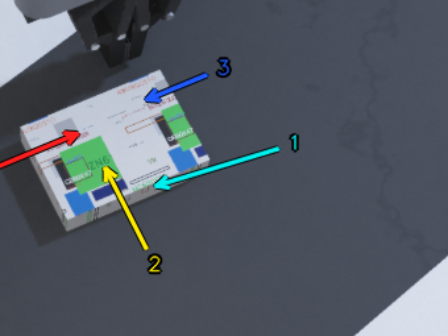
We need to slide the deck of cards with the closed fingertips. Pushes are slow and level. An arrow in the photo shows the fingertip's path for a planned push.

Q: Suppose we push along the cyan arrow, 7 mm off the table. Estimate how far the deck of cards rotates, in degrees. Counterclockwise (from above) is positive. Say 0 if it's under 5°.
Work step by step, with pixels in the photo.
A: The push goes from (277, 148) to (156, 185).
In the photo, it goes mostly left.
The center of mass is at (113, 149).
The push's line passes below the center of mass.
Pushing left, below the center of mass, turns it clockwise.
Answer: -22
